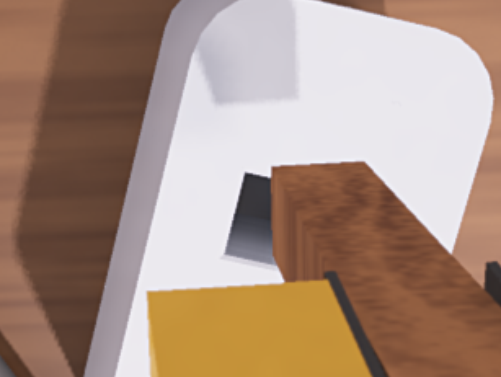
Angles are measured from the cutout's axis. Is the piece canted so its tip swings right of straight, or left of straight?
Right
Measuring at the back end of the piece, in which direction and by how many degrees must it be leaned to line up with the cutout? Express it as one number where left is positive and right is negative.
-2°
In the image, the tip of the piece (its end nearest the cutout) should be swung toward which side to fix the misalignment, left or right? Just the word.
left
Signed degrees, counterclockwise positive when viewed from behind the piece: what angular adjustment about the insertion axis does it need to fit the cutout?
-16
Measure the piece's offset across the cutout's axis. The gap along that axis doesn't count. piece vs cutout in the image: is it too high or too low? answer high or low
high
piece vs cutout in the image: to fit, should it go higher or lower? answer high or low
low
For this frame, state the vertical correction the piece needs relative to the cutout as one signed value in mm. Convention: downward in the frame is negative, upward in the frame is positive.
-7.1 mm
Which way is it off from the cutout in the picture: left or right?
Right
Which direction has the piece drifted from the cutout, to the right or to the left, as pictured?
It has drifted to the right.
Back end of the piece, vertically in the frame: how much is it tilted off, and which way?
2°, down
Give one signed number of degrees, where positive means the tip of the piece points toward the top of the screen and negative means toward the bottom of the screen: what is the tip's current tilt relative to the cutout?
2
